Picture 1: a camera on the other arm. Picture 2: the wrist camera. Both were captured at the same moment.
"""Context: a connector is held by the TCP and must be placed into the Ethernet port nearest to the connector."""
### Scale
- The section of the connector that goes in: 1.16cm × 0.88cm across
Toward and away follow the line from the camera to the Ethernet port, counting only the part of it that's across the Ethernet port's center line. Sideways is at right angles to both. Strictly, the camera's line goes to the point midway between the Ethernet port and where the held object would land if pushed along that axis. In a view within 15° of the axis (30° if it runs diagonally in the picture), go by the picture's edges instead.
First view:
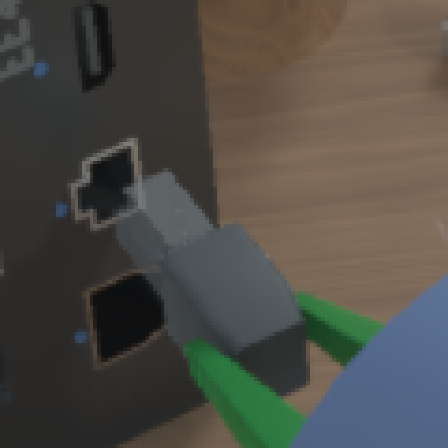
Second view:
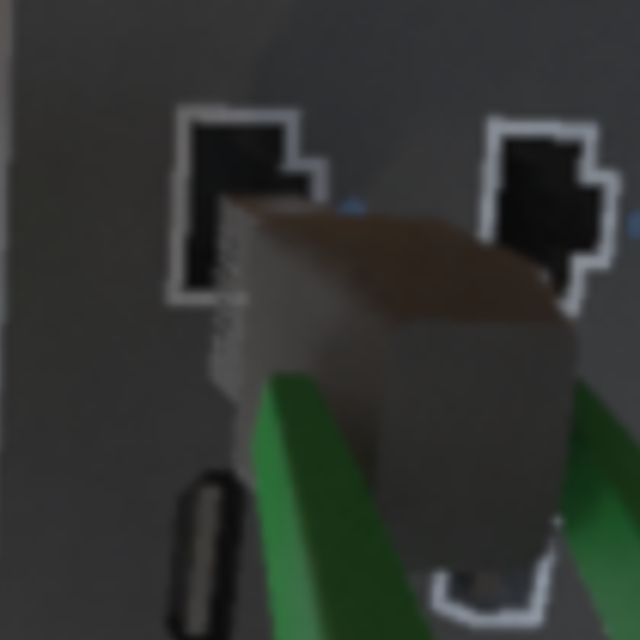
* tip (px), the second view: (264, 288)
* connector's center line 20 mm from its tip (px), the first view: (220, 299)
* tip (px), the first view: (149, 208)
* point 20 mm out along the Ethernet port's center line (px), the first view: (183, 271)
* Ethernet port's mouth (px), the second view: (234, 208)
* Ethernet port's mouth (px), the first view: (113, 184)
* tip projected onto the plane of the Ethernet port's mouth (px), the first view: (114, 166)
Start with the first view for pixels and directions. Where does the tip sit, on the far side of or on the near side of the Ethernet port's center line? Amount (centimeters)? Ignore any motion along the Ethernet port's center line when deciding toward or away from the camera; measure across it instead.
0.29 cm to the near side
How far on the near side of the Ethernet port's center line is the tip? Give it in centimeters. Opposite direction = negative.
0.29
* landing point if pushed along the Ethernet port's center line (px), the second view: (223, 255)
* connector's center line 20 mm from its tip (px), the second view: (373, 371)
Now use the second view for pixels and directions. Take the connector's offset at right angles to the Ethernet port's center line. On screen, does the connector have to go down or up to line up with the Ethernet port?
Up
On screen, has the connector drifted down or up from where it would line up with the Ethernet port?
Down
